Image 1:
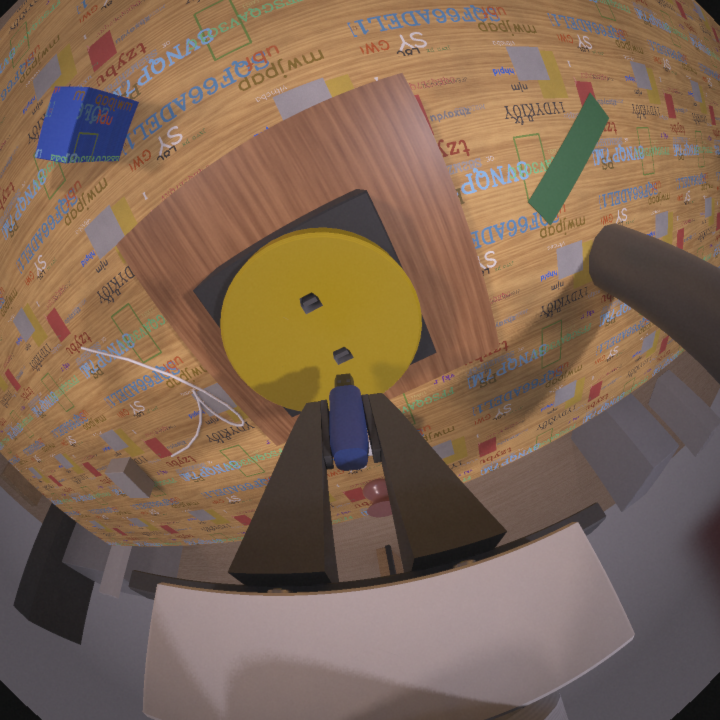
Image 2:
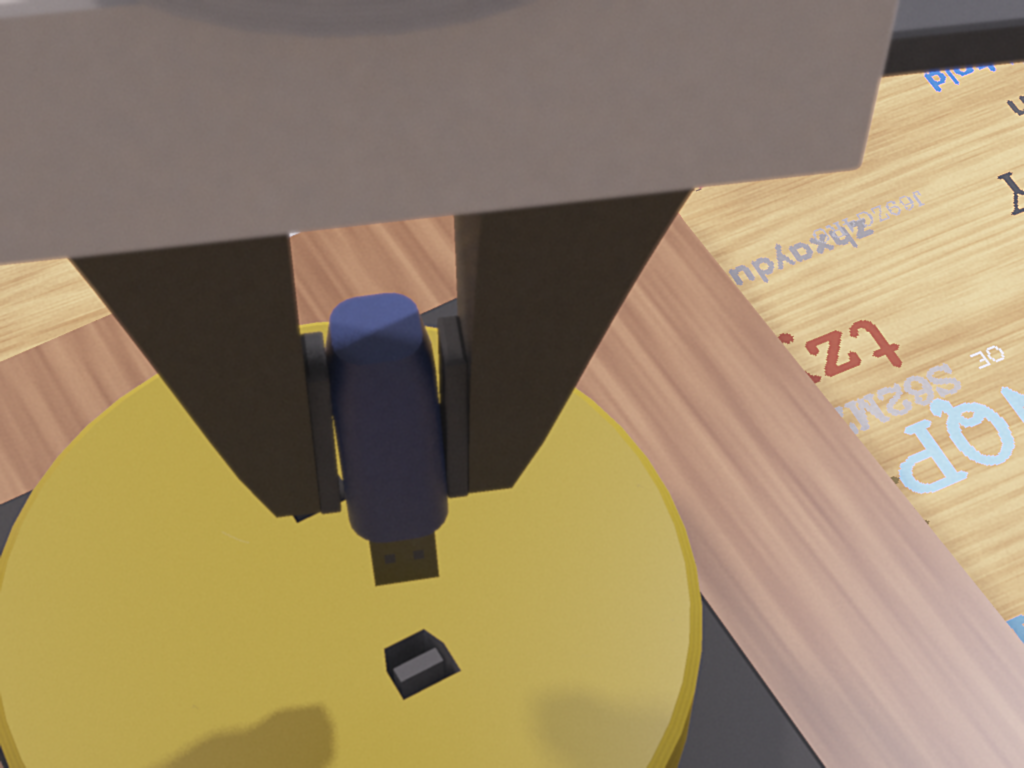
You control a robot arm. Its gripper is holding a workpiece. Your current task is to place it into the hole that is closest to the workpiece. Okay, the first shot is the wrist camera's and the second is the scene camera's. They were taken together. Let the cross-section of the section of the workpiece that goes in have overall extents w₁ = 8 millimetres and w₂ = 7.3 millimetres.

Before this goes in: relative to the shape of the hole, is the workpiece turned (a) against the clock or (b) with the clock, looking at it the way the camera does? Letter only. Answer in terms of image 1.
b
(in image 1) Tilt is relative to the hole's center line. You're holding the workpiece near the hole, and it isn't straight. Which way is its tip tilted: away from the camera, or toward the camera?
away
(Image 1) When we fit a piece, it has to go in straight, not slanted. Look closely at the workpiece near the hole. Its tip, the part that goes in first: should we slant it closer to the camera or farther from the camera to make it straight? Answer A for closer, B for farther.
A
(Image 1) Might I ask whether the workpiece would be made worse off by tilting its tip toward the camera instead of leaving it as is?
No
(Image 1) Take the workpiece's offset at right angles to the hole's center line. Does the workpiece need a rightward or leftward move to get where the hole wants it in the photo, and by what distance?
Rightward, 1 mm
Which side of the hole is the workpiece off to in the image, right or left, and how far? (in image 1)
Left, 1 mm
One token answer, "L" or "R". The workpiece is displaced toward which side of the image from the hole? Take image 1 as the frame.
L
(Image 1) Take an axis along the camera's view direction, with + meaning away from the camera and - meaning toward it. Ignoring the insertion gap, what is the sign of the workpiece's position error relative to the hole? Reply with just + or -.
-
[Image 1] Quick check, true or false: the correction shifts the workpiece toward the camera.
False
